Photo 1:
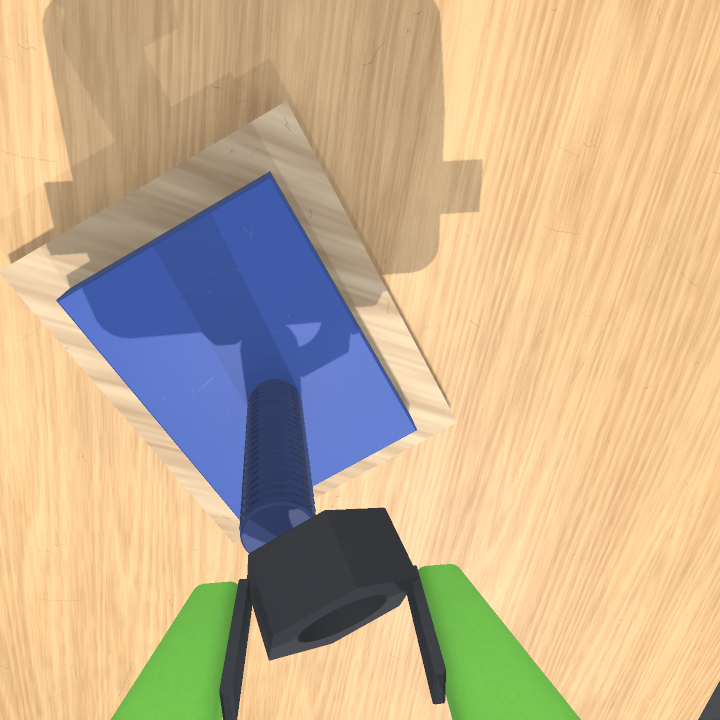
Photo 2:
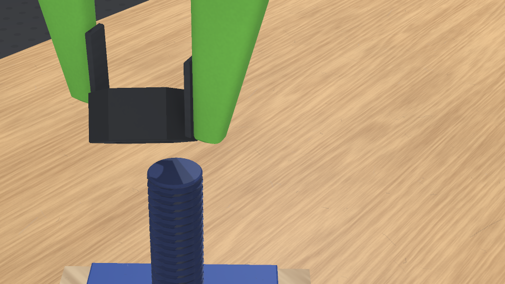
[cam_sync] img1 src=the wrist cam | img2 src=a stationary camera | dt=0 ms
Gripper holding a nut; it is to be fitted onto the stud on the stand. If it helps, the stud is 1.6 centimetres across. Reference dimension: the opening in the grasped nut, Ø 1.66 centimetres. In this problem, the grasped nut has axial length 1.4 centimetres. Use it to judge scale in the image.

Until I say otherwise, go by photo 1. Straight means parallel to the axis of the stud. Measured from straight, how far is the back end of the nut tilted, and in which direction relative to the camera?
28°, away from the camera
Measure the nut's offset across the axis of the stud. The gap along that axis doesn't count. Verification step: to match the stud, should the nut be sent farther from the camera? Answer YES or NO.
YES
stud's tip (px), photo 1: (278, 534)
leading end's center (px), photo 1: (315, 546)
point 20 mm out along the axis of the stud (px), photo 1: (281, 614)
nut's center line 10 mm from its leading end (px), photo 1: (335, 598)
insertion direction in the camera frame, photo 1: [-0.15, -0.40, 0.91]
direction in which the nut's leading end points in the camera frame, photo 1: [-0.40, -0.73, 0.56]
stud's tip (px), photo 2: (174, 170)
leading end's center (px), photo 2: (143, 142)
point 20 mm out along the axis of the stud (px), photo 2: (173, 106)
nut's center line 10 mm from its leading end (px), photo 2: (143, 105)
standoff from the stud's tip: 9.7 mm
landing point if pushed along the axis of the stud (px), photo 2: (145, 172)
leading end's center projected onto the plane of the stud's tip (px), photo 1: (311, 512)
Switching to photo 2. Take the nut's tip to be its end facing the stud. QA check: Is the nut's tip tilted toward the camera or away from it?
The tip is tilted 31° toward the camera.
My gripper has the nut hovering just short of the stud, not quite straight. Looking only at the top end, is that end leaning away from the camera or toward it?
Away from the camera.
